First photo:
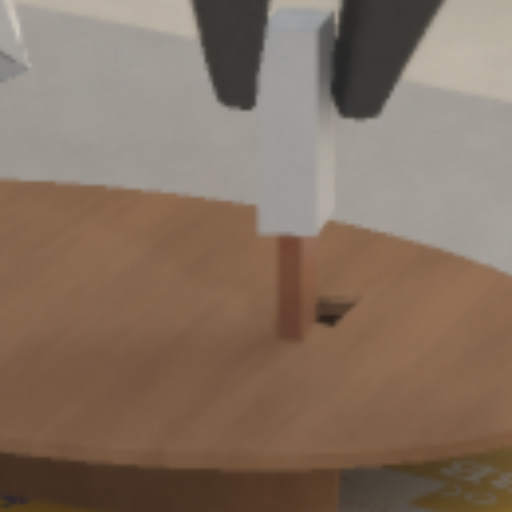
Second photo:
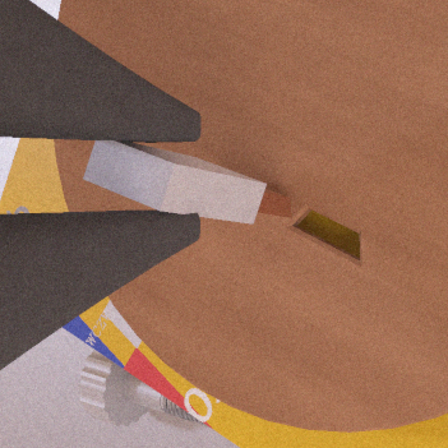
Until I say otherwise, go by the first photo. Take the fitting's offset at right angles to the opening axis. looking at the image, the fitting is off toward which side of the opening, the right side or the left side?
the left side
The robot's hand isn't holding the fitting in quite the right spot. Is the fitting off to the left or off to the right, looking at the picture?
It's off to the left.
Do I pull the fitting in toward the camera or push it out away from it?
Push it out away from the camera, 12.0 mm.
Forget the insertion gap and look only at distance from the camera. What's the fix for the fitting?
Move it away from the camera.
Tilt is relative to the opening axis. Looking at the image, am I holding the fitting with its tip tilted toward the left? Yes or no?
No
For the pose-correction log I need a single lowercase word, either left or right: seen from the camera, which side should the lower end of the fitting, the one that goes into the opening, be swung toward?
left
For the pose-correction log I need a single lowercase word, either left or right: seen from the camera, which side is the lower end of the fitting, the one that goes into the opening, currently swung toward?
right
